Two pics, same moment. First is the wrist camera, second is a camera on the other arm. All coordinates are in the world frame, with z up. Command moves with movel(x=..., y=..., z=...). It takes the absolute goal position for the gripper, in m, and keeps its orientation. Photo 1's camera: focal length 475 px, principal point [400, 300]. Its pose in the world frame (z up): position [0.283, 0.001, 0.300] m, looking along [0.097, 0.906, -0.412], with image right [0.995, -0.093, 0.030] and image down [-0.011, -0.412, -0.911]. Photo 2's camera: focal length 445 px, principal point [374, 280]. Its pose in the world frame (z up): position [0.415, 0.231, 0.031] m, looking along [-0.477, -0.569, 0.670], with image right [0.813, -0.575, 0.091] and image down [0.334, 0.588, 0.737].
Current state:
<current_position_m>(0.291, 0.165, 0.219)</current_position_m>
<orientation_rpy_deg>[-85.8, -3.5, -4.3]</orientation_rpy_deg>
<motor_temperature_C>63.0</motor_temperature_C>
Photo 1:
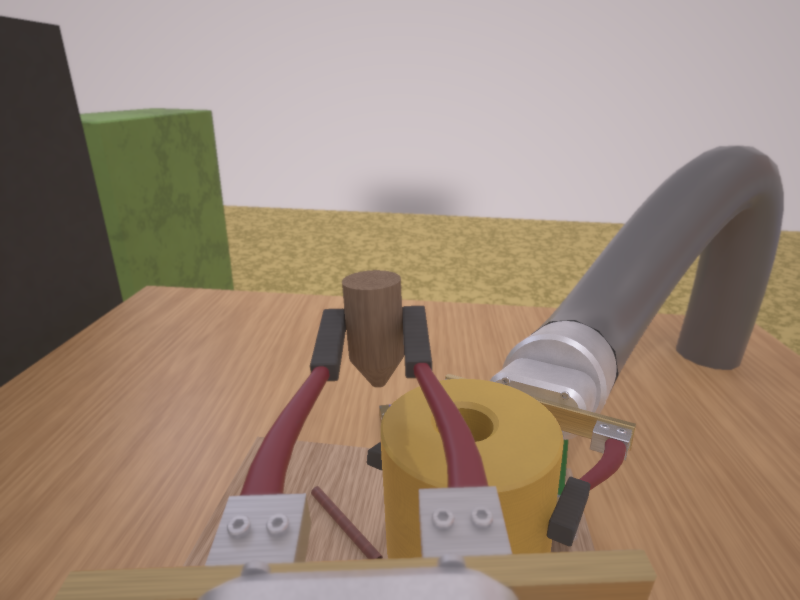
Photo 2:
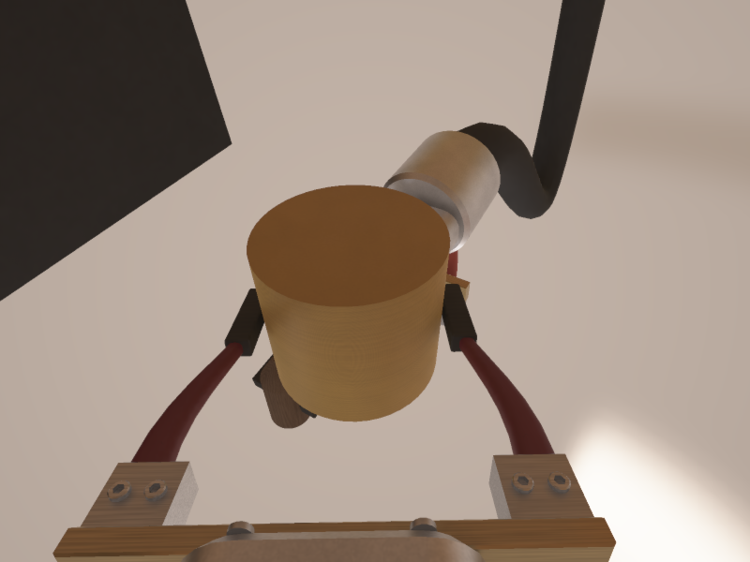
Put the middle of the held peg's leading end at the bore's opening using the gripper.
movel(x=0.324, y=0.151, z=0.211)

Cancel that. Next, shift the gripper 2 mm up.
movel(x=0.291, y=0.165, z=0.221)
